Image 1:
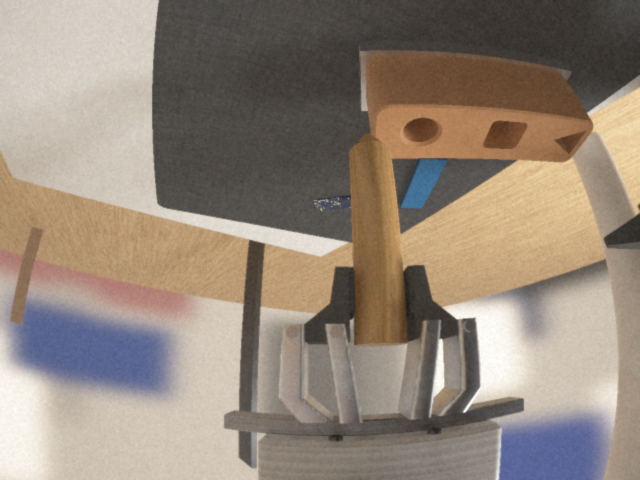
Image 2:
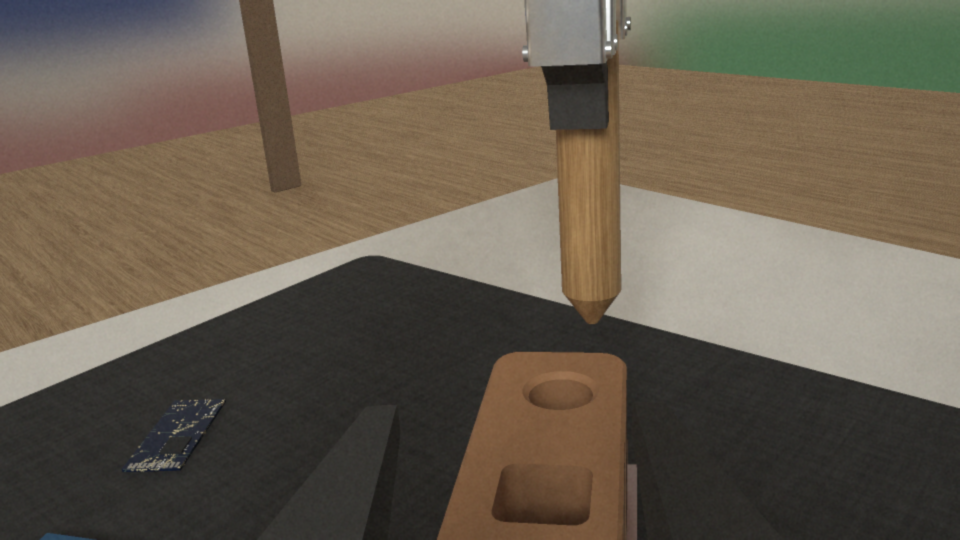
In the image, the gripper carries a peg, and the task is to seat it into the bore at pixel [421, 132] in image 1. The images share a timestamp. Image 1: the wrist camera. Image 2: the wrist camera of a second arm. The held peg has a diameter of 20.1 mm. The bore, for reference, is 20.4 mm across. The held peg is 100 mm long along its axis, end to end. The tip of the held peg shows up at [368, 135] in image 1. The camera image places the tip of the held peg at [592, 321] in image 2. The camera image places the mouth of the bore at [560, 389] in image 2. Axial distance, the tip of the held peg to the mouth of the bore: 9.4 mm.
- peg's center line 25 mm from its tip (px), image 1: [371, 175]
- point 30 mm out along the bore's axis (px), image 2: [556, 303]
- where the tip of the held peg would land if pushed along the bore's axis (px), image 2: [592, 346]
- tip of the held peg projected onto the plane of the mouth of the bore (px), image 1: [366, 122]

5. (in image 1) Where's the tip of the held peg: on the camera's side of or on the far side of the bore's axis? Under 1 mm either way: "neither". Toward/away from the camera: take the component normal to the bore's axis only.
camera's side

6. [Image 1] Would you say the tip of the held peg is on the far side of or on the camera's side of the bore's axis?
camera's side

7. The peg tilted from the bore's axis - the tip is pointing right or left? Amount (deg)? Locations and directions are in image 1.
0.6° right
